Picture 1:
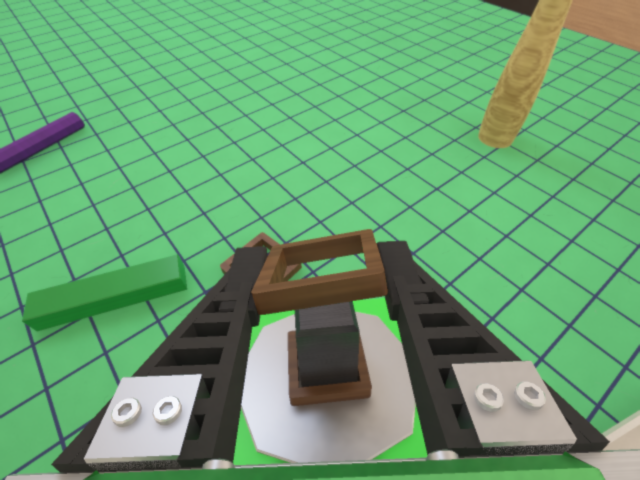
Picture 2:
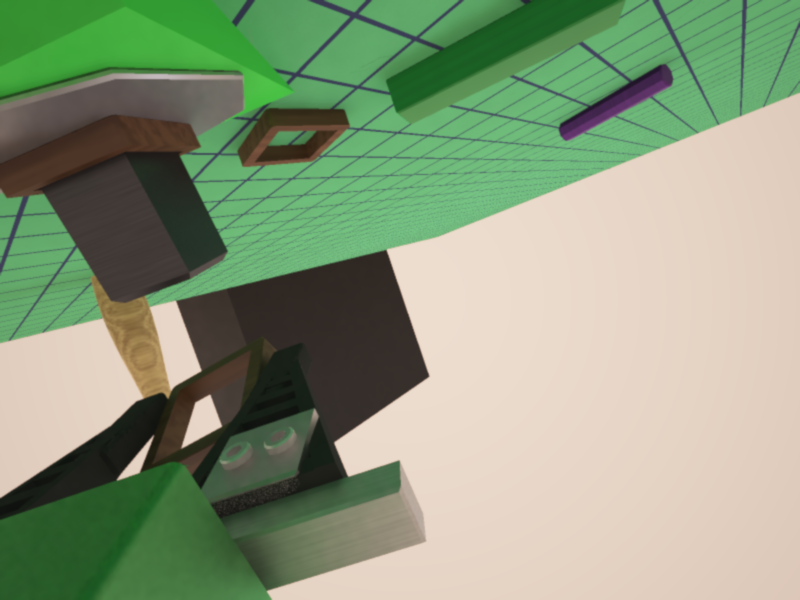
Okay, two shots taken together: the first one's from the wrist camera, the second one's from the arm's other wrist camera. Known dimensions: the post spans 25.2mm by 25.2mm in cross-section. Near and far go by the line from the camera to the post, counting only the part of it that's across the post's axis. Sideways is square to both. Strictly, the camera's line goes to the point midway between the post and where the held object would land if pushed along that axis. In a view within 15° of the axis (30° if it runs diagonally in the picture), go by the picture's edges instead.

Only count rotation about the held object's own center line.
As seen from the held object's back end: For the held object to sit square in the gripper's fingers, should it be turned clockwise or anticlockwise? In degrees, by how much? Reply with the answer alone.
3° anticlockwise
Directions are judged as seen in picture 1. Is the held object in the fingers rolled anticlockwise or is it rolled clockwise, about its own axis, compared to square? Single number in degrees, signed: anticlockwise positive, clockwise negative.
-3
